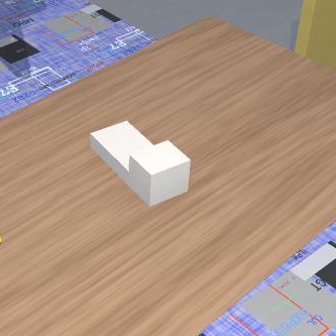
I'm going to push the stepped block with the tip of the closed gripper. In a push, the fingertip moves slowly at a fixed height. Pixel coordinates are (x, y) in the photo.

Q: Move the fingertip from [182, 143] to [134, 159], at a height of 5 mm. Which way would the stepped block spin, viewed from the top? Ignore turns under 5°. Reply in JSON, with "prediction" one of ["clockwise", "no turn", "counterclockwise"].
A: {"prediction": "counterclockwise"}
